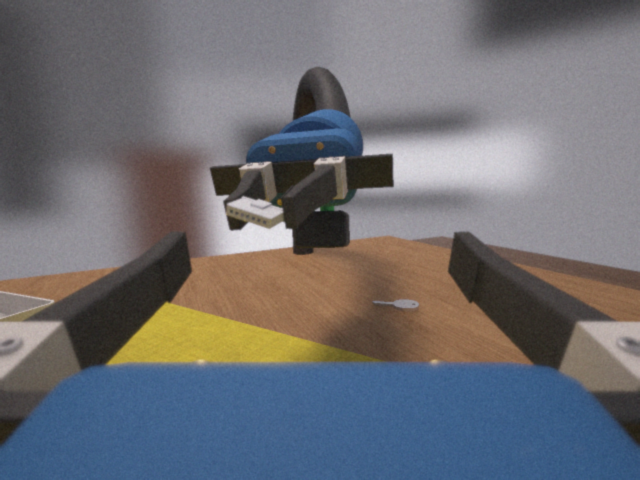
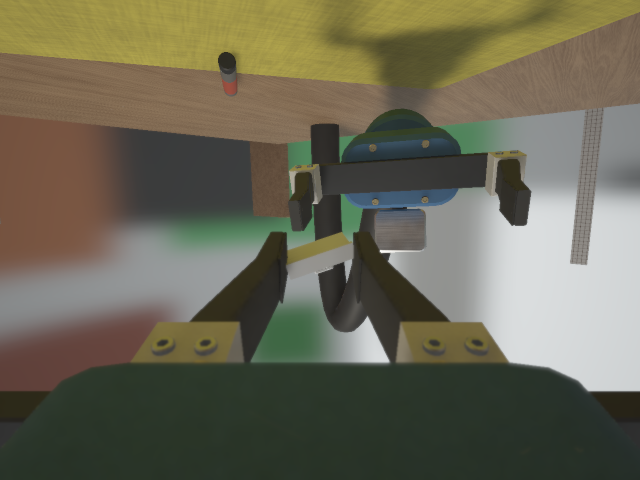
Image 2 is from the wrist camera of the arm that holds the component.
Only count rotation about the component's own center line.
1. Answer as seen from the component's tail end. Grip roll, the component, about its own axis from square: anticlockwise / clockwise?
Anticlockwise

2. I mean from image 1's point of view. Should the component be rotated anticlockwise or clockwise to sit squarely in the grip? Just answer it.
Anticlockwise

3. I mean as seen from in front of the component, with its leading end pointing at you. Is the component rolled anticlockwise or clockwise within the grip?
Clockwise
